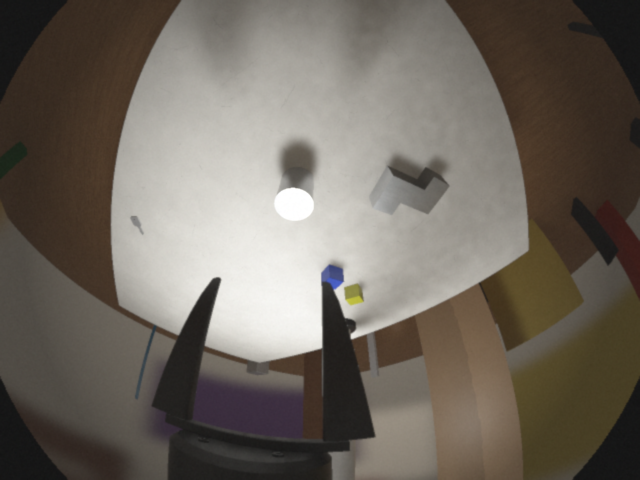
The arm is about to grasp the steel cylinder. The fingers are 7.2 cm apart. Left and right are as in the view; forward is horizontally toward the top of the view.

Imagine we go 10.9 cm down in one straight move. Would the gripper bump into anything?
No
